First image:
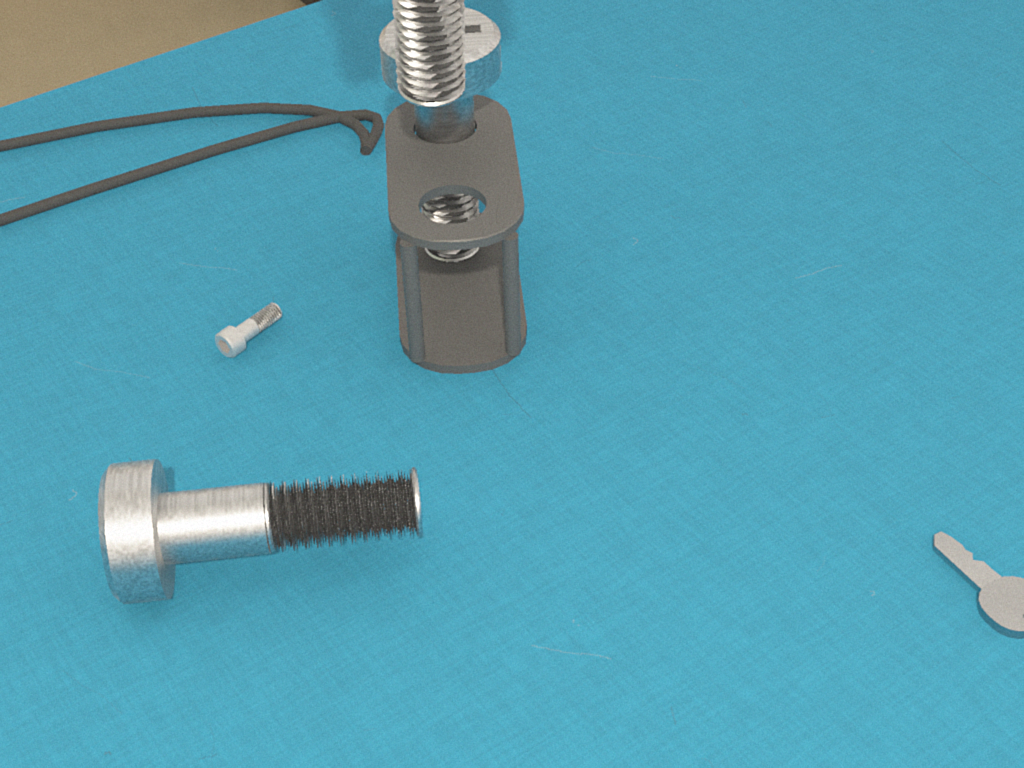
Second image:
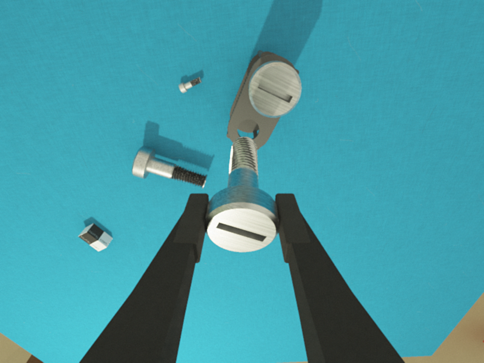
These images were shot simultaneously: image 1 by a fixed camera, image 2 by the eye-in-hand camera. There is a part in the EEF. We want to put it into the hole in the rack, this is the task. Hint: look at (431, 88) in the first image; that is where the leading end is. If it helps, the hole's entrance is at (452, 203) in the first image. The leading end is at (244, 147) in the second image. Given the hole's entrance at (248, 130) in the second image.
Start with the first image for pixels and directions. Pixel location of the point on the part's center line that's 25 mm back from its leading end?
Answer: (429, 14)

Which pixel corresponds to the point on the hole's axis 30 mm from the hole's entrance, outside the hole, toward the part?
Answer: (447, 118)

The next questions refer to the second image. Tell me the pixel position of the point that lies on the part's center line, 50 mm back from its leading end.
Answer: (242, 188)

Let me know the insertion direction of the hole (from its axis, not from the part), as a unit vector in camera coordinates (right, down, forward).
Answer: [0.00, -0.54, 0.84]

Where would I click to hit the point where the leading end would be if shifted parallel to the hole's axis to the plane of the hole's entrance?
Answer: (243, 129)

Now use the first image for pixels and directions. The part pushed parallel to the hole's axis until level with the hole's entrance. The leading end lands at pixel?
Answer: (439, 206)

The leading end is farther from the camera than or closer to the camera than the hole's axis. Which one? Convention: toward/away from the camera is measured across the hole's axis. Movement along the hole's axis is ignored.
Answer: closer

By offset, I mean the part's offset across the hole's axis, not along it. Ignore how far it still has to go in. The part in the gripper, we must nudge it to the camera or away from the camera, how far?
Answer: Away from the camera, 1 mm.

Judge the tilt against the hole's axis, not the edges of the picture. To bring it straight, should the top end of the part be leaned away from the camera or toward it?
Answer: Lean it 7 degrees away from the camera.

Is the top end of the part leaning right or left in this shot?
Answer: Right.

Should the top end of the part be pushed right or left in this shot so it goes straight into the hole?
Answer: Left.
